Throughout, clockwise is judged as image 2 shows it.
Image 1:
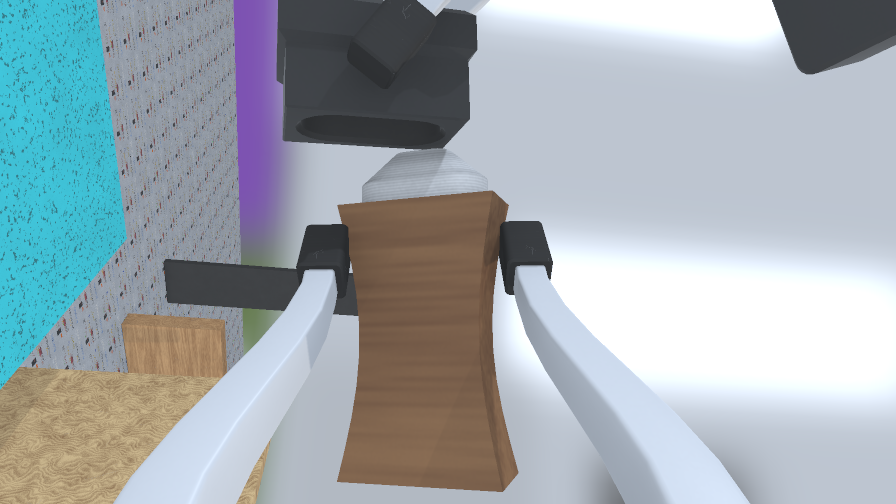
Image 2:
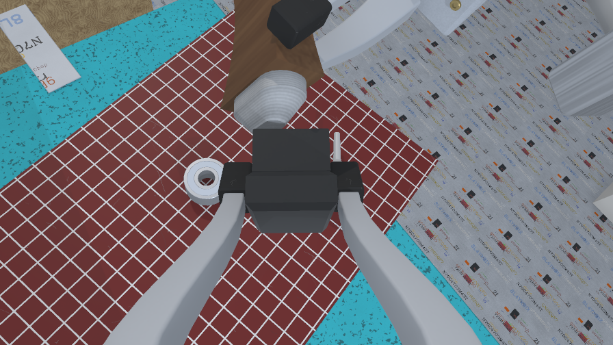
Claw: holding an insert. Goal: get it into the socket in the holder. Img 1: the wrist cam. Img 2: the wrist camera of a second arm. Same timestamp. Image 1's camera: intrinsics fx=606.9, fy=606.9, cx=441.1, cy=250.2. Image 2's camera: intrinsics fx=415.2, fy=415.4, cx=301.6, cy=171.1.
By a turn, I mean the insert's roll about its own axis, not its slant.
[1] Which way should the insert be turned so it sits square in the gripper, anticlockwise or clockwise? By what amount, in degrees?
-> 19.4° anticlockwise
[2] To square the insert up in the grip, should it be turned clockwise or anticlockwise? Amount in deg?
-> 19.4° anticlockwise
